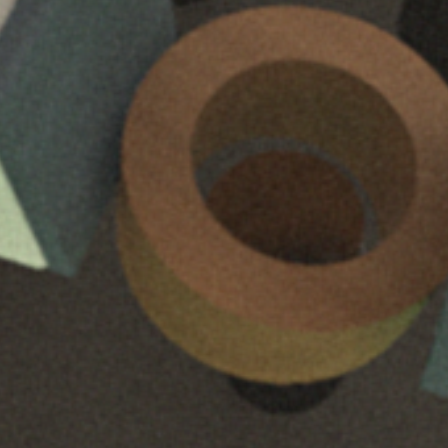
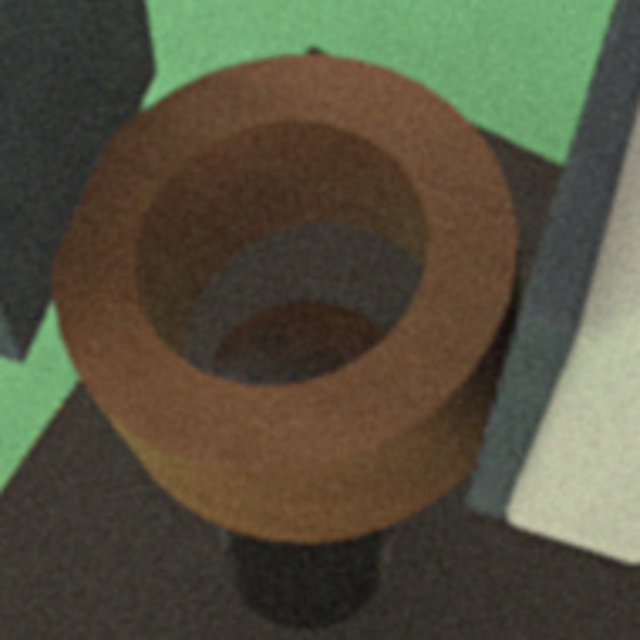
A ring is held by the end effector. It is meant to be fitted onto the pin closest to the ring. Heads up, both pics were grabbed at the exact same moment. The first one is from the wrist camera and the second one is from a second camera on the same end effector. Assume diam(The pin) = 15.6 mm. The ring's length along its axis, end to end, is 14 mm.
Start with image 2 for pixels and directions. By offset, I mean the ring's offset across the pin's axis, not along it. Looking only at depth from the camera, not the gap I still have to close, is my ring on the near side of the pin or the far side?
It's on the far side.
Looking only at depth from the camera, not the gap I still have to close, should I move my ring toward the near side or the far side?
Toward the near side.
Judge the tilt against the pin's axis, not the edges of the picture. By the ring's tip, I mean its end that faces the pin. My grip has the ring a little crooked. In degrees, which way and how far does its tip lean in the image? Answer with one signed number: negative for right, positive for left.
-10°
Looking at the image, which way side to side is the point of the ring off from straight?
Right
